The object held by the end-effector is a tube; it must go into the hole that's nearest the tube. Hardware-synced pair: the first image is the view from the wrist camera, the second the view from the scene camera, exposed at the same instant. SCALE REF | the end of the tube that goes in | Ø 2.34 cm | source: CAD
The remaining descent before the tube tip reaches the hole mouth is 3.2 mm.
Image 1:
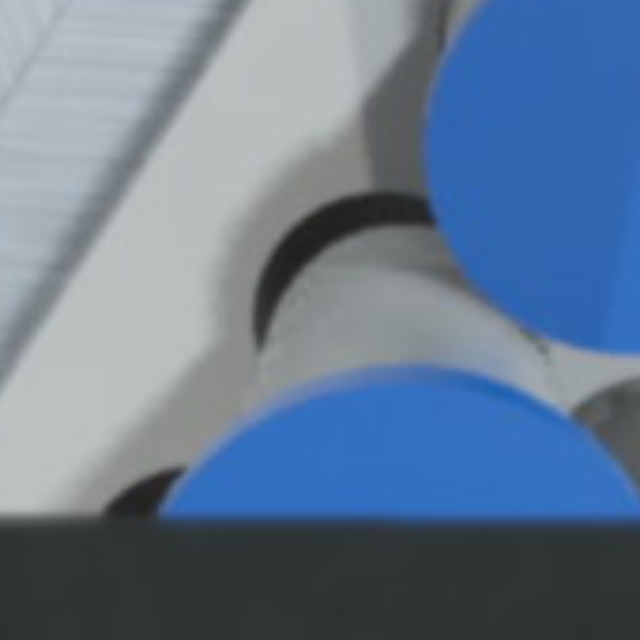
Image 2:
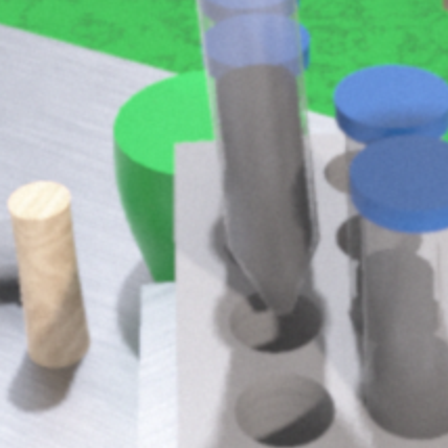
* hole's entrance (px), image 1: (382, 320)
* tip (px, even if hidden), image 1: (405, 329)
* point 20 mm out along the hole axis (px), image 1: (381, 370)
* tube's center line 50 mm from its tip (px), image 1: (404, 423)
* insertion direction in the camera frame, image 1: [0.02, -0.27, 0.96]
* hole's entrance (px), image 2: (275, 320)
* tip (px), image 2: (281, 307)
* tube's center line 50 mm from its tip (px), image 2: (262, 139)
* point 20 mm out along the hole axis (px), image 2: (271, 258)
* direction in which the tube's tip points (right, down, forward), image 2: [0.12, 0.93, 0.35]
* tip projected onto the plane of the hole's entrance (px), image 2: (282, 317)
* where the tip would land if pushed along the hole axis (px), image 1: (405, 321)
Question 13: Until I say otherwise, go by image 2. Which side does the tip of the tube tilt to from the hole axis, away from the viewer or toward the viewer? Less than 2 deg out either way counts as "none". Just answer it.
toward
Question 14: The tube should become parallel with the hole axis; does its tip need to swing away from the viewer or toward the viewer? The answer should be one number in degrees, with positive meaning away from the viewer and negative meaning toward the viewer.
+4
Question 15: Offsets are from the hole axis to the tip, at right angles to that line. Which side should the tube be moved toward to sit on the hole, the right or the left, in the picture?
left
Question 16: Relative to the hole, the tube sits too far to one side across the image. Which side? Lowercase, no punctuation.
right
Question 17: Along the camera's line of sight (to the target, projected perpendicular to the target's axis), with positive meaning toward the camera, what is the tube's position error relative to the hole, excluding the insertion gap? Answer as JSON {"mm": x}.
{"mm": -1.1}
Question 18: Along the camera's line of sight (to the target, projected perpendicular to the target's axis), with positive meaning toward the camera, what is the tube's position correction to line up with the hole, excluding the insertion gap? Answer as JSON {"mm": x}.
{"mm": 1.1}
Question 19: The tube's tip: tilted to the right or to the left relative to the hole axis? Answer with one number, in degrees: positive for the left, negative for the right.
-3
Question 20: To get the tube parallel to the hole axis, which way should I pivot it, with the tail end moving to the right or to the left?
right
